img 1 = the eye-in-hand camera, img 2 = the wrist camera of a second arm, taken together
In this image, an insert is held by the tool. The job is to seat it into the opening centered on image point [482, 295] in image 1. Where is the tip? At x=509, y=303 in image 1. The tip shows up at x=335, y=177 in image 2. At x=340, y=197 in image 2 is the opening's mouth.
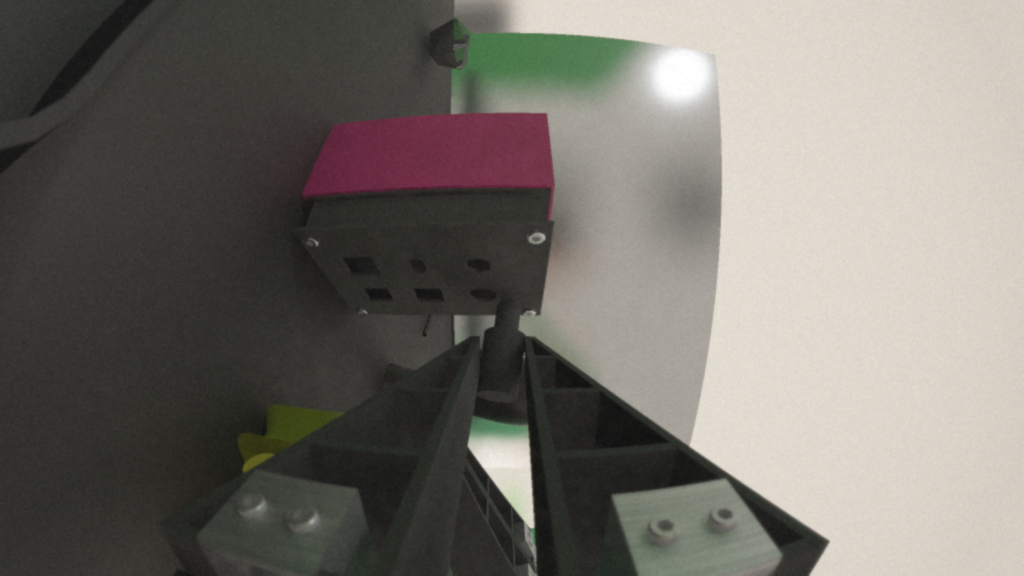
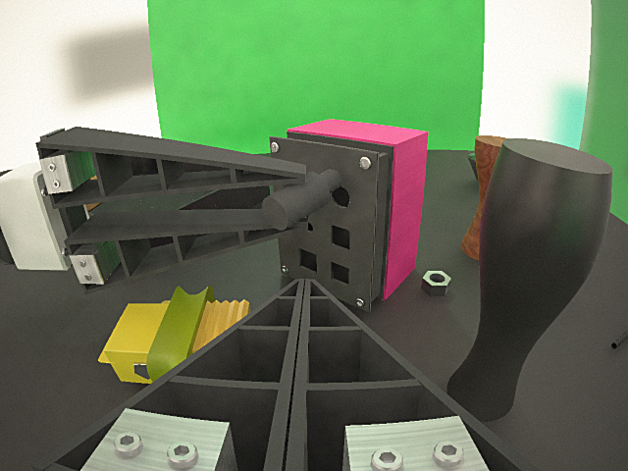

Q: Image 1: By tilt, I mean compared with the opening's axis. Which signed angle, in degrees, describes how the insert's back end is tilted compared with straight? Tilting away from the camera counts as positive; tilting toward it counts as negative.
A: -2°

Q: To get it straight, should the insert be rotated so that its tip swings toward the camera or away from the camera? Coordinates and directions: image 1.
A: Toward the camera

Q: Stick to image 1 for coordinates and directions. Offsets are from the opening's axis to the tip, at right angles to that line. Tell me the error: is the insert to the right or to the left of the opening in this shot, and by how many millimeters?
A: To the right, 11 millimeters

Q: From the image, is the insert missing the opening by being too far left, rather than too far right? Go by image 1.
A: No

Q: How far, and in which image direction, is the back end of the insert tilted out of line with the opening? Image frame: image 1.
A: 7° to the left

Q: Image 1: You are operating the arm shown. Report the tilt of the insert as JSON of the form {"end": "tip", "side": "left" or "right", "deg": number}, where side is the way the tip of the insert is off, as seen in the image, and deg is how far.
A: {"end": "tip", "side": "right", "deg": 7}

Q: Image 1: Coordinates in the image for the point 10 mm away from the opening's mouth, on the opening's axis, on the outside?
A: x=481, y=317

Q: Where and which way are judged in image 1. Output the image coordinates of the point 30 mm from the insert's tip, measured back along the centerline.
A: x=500, y=372

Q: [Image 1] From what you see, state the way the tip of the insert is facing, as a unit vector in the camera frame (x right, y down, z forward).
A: [0.11, -0.85, 0.52]

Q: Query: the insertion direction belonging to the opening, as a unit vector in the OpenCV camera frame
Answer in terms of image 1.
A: [0.00, -0.87, 0.48]

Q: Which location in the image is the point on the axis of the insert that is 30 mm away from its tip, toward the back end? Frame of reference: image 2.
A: x=291, y=203

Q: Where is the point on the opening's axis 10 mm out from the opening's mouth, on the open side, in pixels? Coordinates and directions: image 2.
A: x=327, y=203

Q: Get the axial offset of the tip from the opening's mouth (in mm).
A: 4 mm

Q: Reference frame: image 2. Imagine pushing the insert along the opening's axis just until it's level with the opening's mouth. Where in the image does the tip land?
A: x=339, y=175

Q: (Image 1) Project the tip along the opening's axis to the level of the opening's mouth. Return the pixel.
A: x=509, y=295

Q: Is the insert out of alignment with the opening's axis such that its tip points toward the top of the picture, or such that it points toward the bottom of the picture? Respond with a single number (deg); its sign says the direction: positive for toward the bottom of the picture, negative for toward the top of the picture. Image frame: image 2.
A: -4

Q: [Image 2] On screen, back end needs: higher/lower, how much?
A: Higher, 4°

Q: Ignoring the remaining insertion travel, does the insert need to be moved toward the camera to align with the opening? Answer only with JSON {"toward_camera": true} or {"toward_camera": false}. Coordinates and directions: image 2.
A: {"toward_camera": false}

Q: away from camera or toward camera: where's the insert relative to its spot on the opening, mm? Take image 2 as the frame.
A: toward camera, 6 mm
